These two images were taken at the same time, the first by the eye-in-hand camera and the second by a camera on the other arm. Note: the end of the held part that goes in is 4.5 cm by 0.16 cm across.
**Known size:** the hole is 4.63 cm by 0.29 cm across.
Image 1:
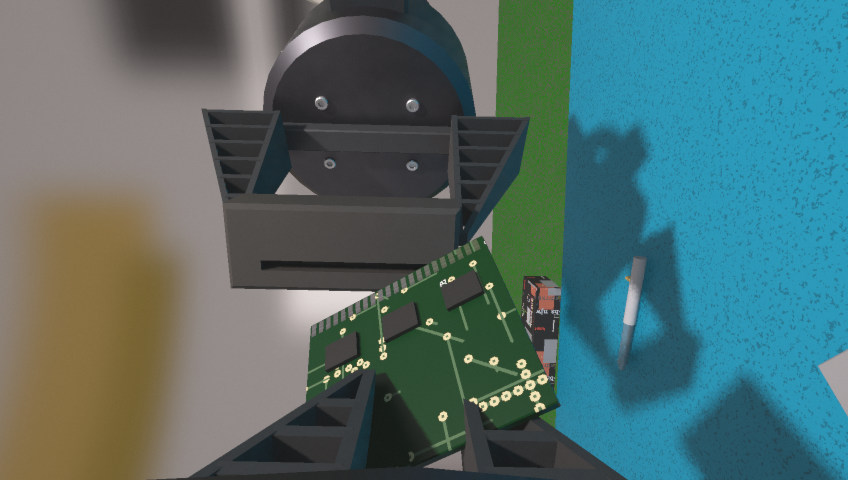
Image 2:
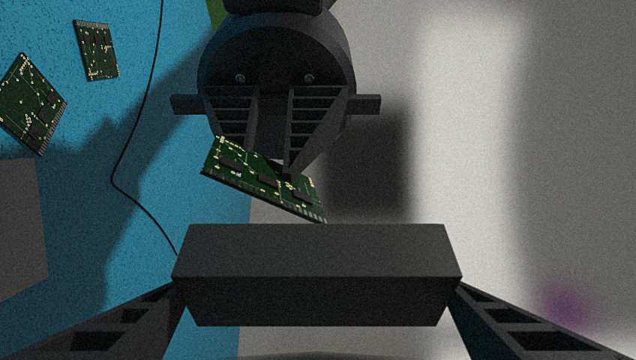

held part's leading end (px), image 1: (394, 284)
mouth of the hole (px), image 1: (346, 267)
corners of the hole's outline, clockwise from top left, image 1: (260, 260), (432, 264), (432, 274), (261, 270)
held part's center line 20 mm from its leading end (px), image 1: (405, 352)
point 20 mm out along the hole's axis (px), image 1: (332, 296)
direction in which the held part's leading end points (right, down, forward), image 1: [-0.15, -0.58, 0.80]
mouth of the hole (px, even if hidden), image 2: (312, 258)
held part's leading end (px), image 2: (268, 201)
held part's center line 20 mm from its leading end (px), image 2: (266, 177)
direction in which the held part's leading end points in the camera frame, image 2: [0.16, 0.39, -0.91]
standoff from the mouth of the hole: 19.6 mm
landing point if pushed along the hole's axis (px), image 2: (261, 252)
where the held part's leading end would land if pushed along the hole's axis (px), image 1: (399, 257)
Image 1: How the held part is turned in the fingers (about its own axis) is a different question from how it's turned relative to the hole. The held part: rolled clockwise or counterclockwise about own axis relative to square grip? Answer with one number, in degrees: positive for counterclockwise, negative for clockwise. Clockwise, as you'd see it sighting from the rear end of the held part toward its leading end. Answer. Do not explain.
30
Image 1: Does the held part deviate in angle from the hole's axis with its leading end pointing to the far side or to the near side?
near side
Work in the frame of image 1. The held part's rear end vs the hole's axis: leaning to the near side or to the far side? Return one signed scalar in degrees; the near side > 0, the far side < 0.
-16
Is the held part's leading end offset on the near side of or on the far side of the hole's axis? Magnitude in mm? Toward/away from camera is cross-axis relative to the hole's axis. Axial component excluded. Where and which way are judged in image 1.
near side, 7.3 mm
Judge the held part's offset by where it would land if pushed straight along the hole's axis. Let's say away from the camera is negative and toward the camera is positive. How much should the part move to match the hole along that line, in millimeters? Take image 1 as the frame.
-7.3 mm
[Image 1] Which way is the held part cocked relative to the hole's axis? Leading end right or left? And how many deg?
left, 15°
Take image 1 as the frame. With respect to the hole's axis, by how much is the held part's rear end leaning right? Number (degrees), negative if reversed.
15
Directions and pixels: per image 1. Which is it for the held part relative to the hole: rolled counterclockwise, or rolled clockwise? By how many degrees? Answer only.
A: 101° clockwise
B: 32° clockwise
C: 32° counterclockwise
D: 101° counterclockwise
C
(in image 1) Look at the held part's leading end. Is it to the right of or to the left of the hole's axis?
right
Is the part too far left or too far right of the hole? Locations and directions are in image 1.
right
